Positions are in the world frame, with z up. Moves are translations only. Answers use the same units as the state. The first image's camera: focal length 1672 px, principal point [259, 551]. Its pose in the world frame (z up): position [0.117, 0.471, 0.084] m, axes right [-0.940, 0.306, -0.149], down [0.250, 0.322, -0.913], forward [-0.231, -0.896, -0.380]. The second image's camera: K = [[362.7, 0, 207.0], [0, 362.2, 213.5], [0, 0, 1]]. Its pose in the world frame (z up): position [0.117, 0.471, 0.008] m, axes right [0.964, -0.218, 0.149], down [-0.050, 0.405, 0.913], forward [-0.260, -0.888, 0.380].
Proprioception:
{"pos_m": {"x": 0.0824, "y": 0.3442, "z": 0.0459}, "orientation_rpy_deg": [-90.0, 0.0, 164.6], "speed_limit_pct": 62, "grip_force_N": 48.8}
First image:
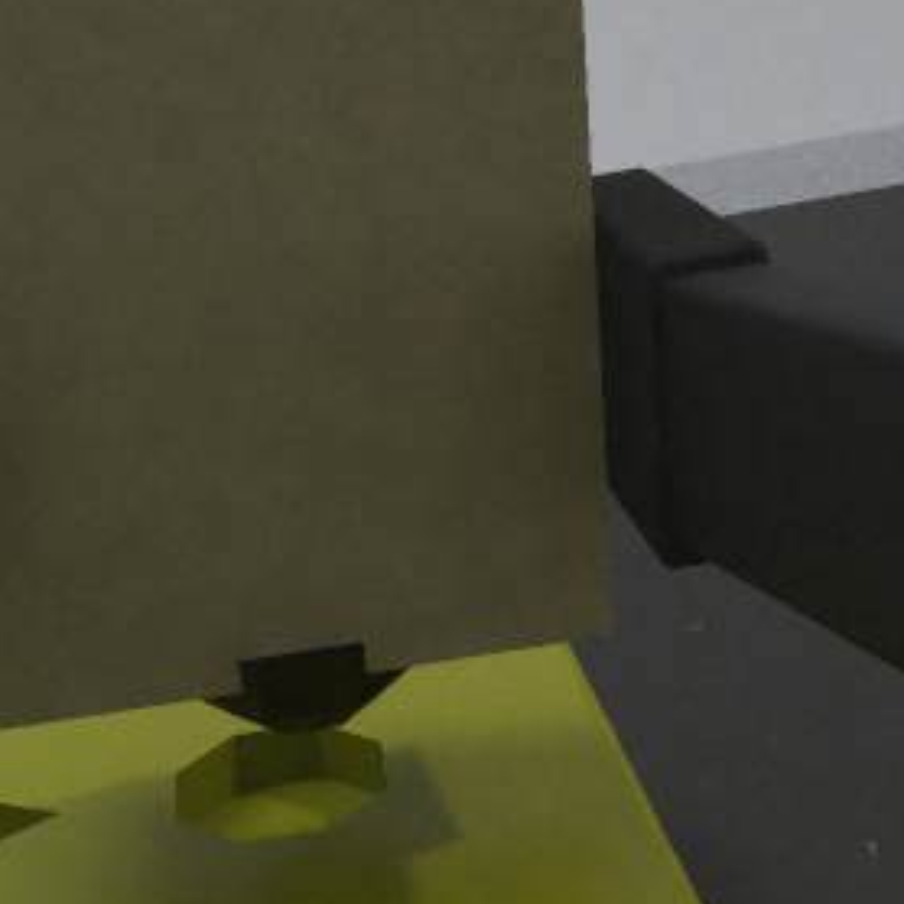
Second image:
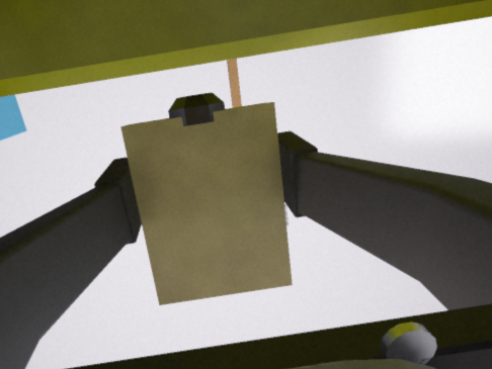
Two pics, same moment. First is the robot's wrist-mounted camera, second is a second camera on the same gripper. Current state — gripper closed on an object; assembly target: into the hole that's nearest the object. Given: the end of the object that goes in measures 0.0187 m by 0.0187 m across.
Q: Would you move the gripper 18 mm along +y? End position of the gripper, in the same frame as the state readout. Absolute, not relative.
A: {"x": 0.0824, "y": 0.3622, "z": 0.0459}
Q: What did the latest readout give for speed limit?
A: 62%
